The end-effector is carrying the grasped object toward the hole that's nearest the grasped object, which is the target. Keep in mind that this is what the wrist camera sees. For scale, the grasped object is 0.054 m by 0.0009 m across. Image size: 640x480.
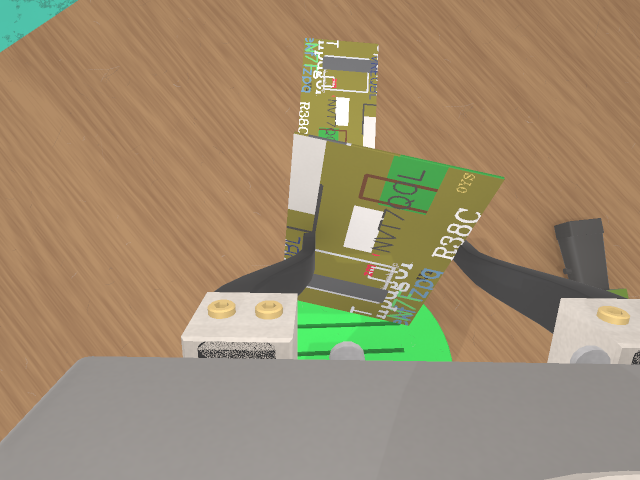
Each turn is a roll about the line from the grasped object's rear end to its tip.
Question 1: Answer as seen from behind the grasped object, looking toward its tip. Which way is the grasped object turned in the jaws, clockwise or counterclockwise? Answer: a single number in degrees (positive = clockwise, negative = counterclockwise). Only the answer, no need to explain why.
10.5
